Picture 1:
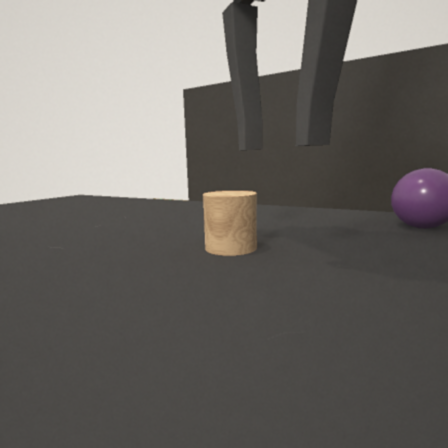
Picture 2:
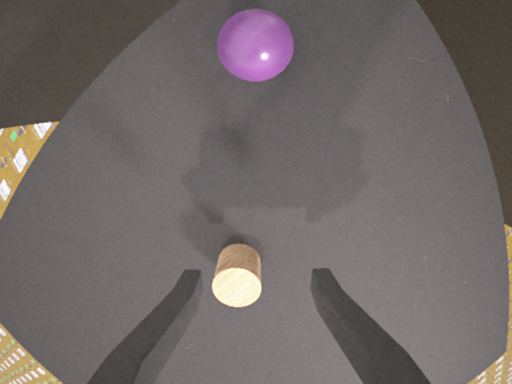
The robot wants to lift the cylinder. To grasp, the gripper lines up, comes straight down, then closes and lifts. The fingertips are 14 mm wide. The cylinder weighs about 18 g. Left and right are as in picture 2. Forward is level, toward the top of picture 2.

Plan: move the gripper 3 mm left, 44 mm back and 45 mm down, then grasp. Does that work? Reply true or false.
false
